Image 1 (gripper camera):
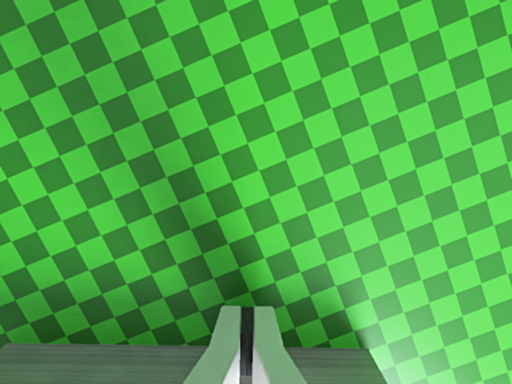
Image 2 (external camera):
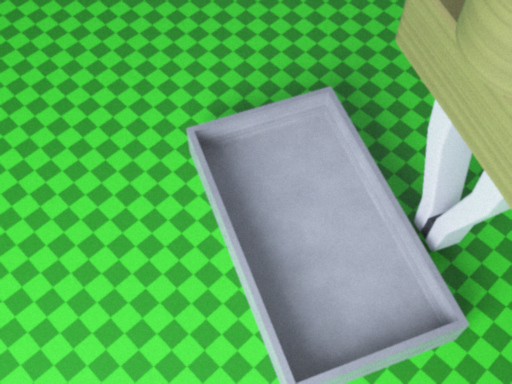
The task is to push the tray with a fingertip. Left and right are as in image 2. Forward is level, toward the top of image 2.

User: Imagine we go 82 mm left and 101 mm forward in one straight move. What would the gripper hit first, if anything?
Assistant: The tray
